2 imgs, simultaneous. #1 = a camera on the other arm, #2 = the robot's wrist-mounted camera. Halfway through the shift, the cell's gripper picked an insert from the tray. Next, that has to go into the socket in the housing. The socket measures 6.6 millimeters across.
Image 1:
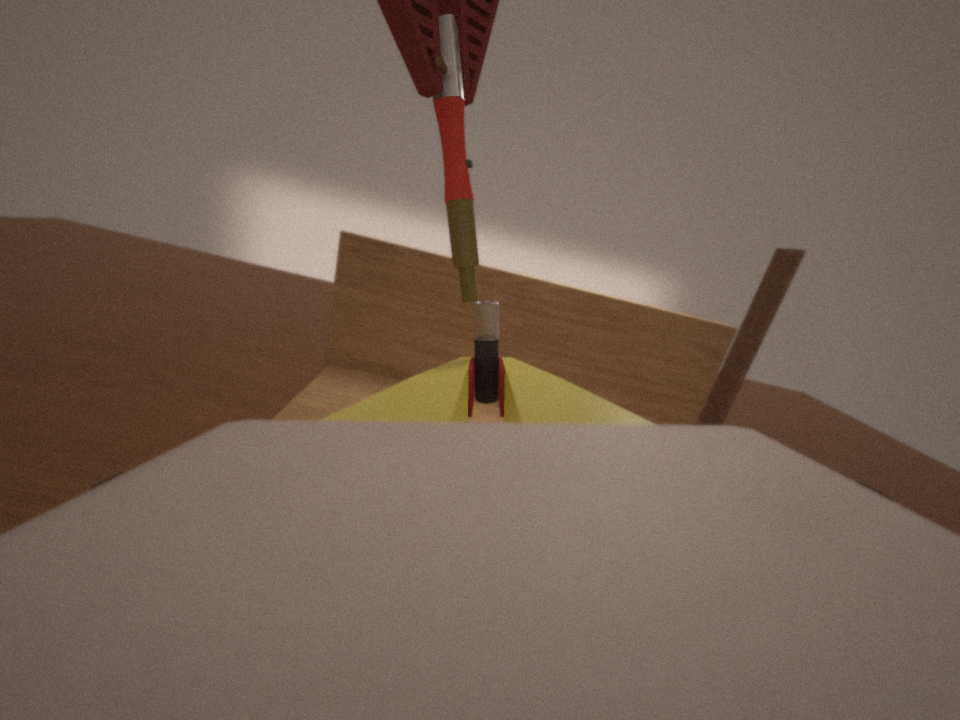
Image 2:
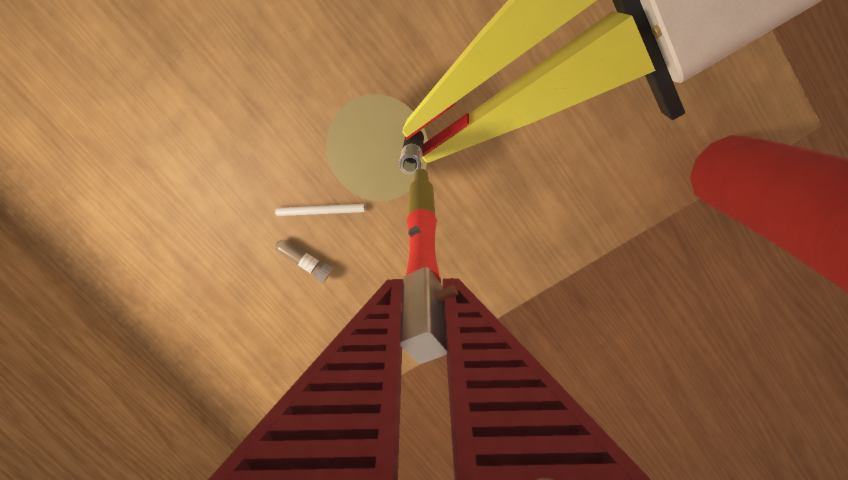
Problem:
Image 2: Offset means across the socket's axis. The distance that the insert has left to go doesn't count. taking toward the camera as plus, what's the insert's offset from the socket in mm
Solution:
-4 mm
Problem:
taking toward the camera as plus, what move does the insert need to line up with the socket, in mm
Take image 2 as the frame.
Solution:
+4 mm
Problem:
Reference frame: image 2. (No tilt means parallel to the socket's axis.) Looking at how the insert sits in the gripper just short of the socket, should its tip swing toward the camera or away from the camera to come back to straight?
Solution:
Its tip should swing 4° away from the camera.
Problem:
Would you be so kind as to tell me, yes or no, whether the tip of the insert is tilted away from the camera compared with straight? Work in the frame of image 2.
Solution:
No
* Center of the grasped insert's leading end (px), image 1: [469, 301]
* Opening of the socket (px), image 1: [486, 302]
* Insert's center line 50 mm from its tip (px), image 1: [455, 167]
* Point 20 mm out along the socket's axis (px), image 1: [486, 251]
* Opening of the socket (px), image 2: [410, 165]
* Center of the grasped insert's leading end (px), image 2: [421, 174]
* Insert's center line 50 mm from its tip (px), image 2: [422, 240]
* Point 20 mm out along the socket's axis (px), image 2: [407, 182]
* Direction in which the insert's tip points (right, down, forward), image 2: [-0.01, -0.60, 0.80]
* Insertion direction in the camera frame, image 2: [0.03, -0.53, 0.85]
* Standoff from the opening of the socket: 0 mm
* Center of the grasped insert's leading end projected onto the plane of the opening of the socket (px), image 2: [421, 174]
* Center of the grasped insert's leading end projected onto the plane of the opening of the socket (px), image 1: [469, 302]
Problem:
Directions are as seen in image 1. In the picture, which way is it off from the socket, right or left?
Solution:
left
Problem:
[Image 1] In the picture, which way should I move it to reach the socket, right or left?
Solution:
right
